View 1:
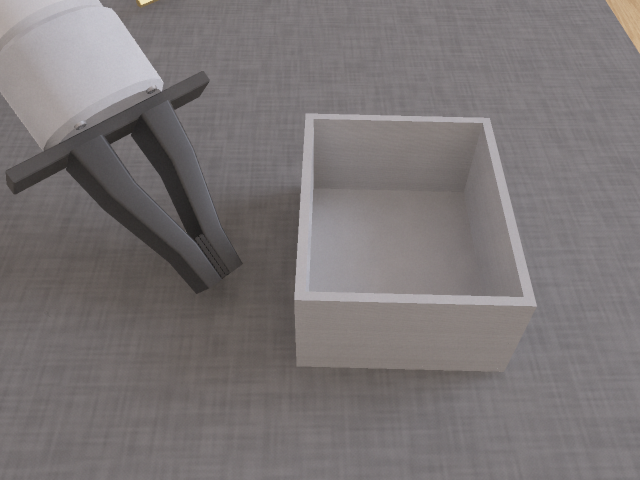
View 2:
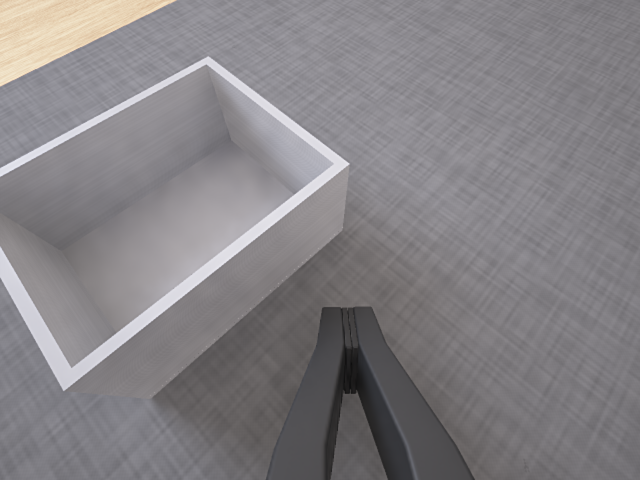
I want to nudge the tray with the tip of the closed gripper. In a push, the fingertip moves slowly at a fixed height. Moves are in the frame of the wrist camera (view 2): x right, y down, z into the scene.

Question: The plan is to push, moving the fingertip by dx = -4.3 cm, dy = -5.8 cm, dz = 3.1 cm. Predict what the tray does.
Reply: It slides, and turns counterclockwise by about 30° (seen from above).

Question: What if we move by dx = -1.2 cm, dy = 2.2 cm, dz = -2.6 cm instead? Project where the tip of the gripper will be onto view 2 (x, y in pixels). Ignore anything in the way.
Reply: (314, 419)
